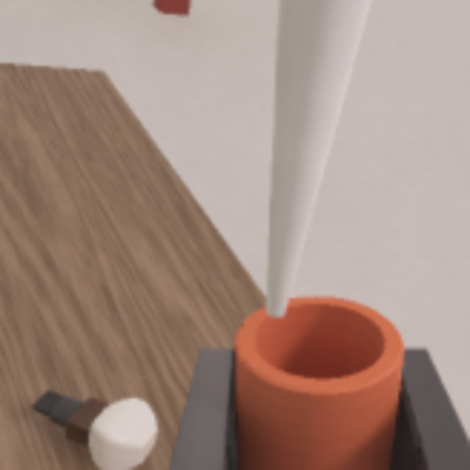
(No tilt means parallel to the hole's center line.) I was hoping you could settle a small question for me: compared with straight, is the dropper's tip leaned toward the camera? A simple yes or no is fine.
Yes
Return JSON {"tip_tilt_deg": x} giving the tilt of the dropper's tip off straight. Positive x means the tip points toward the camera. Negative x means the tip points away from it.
{"tip_tilt_deg": 5}
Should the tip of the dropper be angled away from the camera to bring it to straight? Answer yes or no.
yes
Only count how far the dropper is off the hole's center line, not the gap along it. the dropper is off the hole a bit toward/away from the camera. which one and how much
toward, 5 mm
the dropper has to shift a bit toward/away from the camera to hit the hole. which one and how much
away, 5 mm
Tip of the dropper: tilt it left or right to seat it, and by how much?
Right by 7°
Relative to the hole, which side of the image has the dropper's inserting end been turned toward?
Left
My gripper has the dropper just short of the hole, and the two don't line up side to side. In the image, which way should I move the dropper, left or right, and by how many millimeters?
Right, 6 mm
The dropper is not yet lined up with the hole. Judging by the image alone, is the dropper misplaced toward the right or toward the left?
Toward the left
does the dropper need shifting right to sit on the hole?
yes
